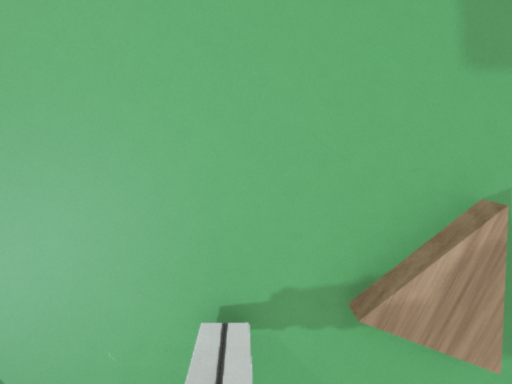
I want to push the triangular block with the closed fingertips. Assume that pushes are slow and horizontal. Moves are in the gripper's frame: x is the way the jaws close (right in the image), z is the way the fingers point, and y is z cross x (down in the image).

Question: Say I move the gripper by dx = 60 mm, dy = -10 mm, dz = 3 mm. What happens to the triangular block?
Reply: It slides along with almost no turn.

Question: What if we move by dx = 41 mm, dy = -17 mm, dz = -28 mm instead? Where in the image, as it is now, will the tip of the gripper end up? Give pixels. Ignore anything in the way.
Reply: [362, 371]

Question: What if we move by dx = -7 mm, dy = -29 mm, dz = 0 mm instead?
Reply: [201, 272]
